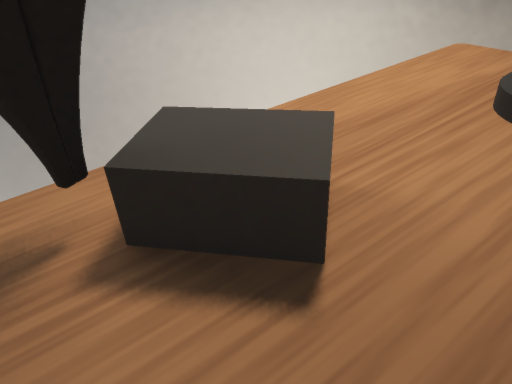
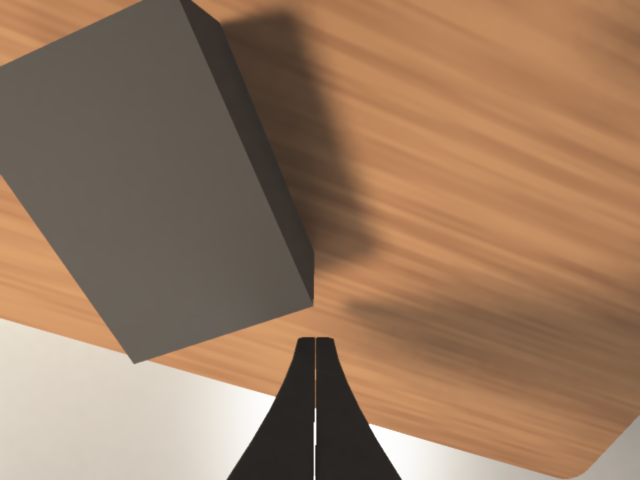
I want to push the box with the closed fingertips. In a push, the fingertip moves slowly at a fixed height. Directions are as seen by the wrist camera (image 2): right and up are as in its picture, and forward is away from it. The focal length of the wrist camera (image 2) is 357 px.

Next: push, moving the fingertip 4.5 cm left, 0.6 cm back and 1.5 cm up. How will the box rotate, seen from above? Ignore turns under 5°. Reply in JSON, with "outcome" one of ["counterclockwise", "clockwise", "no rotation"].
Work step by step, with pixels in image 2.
The push goes from (315, 341) to (187, 304).
In image 2, it goes mostly left.
The center of mass is at (176, 193). Projected to the push's height, it's at (168, 199).
The push's line passes below the center of mass.
Pushing left, below the center of mass, turns it clockwise.
Answer: {"outcome": "clockwise"}
